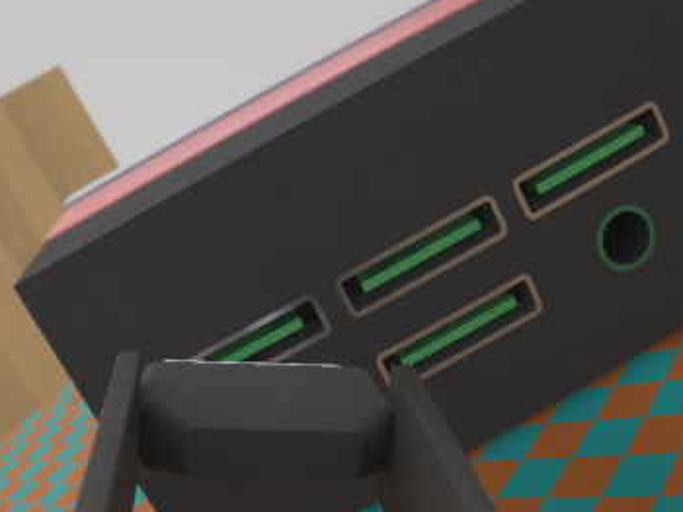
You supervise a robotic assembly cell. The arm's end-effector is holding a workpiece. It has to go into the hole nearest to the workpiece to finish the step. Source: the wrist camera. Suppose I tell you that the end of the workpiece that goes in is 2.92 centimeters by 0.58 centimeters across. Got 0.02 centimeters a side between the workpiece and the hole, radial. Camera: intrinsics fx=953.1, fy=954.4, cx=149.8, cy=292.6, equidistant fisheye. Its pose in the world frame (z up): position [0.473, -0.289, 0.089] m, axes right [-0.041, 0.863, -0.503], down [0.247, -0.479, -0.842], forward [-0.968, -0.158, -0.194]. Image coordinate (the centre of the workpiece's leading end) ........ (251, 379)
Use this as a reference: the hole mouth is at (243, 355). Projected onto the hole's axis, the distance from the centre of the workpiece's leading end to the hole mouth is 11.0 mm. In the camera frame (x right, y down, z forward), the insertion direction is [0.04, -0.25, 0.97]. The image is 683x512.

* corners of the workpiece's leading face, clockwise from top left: (162, 359), (340, 364), (337, 397), (161, 392)
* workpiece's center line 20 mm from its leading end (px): (264, 422)
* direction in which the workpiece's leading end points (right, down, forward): [0.01, -0.23, 0.97]
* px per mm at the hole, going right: 5.7
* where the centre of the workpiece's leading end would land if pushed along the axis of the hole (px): (247, 358)
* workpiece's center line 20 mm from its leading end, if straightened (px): (259, 425)
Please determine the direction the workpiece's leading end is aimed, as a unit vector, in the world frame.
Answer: [-1.00, -0.04, 0.00]
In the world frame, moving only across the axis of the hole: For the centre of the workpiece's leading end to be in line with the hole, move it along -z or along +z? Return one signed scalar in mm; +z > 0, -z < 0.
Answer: +0.9
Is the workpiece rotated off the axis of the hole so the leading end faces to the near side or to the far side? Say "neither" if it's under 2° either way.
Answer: neither
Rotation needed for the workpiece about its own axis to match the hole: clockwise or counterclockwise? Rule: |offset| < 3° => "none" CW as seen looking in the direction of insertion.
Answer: counterclockwise
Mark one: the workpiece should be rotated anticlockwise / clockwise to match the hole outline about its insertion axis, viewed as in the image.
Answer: anticlockwise
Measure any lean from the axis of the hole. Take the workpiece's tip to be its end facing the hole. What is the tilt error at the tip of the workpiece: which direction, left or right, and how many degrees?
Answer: Left, 2°
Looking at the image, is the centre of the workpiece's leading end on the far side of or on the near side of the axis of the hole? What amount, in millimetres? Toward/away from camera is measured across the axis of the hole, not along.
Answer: 0.6 mm to the far side
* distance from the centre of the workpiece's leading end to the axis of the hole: 1.0 mm
